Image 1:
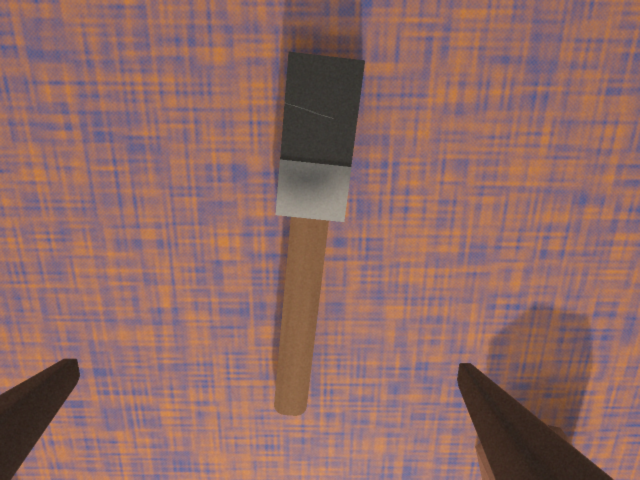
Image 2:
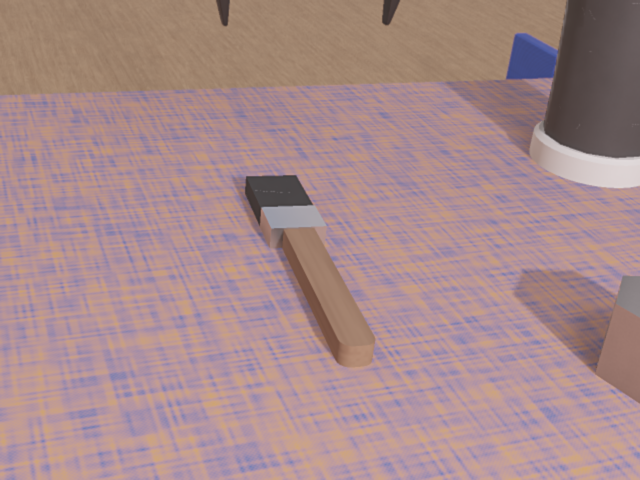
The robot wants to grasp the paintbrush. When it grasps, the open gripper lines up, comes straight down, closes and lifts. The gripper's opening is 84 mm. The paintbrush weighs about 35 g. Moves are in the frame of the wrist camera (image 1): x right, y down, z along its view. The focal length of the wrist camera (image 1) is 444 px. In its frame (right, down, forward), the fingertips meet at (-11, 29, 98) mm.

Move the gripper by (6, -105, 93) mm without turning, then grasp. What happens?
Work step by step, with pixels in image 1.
Open fingertips: (211, 62) and (405, 65)
Their height above the table: 7 mm
Way in: clear.
The fingers overlap it by 5 mm from their tips.
Width at the pads: 32 mm
Once gripped, the pads press on it head-on.
Weight: about 35 g
Center of mass: (308, 232), 77 mm horizontally from the middle of where it's gripped
The pads can hold that.
Answer: It's held firmly, and lifts cleanly.
